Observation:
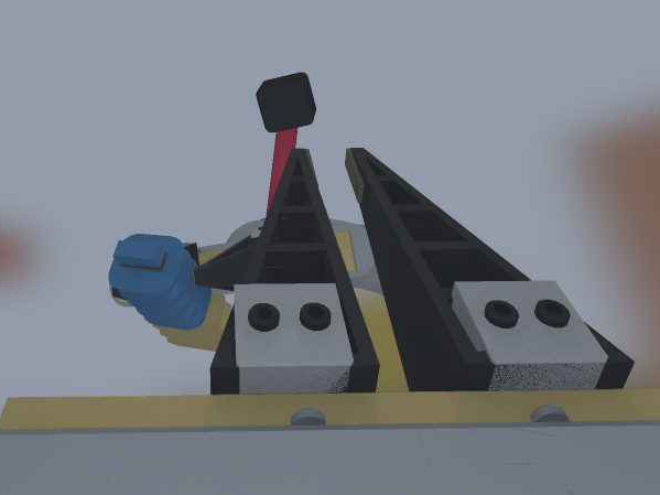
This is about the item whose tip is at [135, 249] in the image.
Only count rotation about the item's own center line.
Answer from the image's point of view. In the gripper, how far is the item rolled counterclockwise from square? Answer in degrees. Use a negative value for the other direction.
-13
